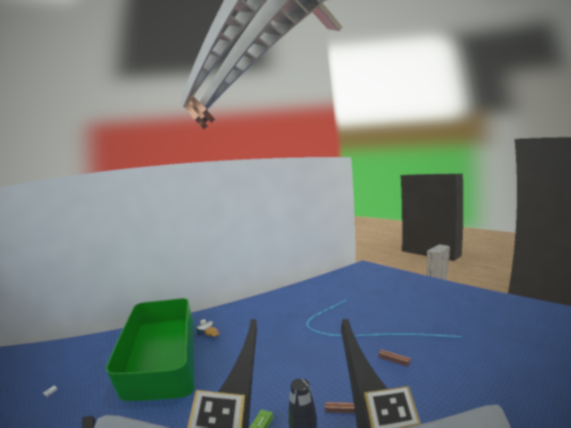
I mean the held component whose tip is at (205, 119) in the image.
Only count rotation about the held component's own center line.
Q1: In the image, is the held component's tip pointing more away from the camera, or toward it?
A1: Toward
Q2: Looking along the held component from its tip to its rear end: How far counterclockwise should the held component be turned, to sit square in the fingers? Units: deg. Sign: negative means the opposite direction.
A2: +18
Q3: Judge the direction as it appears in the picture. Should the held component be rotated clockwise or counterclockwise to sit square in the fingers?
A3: Counterclockwise
